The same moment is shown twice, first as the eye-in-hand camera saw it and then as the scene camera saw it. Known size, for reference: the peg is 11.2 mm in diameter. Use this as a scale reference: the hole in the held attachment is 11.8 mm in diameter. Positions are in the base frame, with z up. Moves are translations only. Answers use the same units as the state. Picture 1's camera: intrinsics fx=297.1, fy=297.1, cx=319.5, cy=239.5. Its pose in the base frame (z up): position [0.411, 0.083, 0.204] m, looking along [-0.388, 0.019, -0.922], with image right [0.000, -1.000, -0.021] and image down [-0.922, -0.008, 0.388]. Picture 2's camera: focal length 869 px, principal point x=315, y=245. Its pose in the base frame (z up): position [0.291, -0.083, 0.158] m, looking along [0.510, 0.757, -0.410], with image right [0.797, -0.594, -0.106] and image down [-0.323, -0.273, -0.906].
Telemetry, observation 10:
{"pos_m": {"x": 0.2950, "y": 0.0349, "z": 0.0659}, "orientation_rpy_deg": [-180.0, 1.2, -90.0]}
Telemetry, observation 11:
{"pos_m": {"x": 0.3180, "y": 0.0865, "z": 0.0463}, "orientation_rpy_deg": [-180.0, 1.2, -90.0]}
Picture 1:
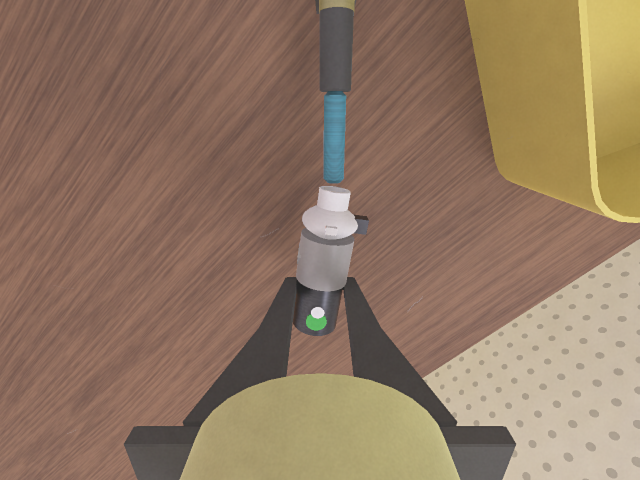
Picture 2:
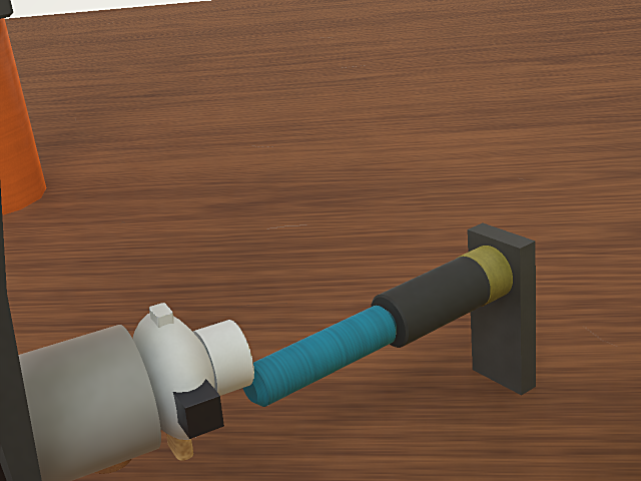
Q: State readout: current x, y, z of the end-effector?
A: {"x": 0.3180, "y": 0.0865, "z": 0.0463}
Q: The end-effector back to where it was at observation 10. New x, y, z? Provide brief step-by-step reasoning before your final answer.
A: Now at {"x": 0.3180, "y": 0.0865, "z": 0.0463}
Move by {"x": -0.0230, "y": -0.0516, "z": 0.0196}
x: 0.3180 - 0.0230 = 0.2950
y: 0.0865 - 0.0516 = 0.0349
z: 0.0463 + 0.0196 = 0.0659
Answer: {"x": 0.2950, "y": 0.0349, "z": 0.0659}
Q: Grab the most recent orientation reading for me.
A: [-180.0, 1.2, -90.0]
